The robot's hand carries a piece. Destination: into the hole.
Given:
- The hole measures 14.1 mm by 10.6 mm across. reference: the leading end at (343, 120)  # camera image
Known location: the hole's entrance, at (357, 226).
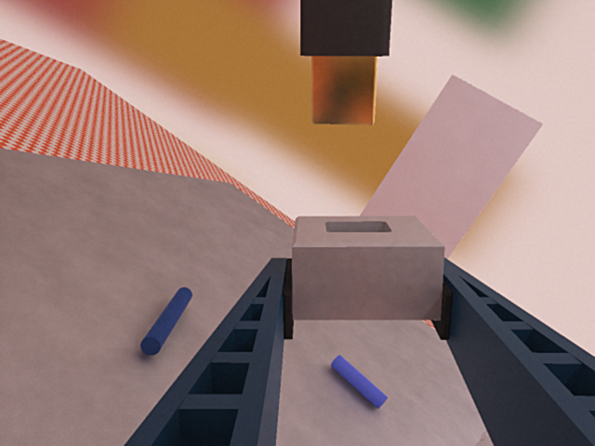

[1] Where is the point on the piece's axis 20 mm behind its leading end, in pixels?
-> (346, 15)
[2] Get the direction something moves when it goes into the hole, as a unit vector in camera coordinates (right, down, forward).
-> [0.01, 0.97, 0.23]
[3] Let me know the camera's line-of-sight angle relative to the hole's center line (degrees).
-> 77°
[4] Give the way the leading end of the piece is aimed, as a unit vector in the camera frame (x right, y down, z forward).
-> [0.00, 0.93, 0.36]
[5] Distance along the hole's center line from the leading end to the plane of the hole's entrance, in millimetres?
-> 23.4 mm
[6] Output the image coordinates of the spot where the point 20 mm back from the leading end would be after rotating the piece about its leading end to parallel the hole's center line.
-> (344, 16)
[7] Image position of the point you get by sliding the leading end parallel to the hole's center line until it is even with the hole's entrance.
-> (342, 232)
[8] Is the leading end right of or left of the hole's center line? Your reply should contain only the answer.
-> Left
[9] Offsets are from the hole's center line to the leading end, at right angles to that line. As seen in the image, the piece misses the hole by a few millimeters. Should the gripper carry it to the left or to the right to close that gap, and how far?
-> To the right, 3.3 mm
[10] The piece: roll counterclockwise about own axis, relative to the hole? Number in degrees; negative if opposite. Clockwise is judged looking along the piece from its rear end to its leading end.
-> -7
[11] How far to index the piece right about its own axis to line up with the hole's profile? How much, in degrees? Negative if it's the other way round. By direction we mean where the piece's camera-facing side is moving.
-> 7
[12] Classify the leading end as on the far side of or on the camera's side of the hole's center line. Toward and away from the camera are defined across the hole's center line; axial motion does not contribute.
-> Camera's side
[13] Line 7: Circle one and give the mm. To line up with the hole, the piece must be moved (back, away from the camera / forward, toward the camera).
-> Back, away from the camera, 5.3 mm
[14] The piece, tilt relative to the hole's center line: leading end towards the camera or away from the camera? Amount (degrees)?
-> Away, 8°
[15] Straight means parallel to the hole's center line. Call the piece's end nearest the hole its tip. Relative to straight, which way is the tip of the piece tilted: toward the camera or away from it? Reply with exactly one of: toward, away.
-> away
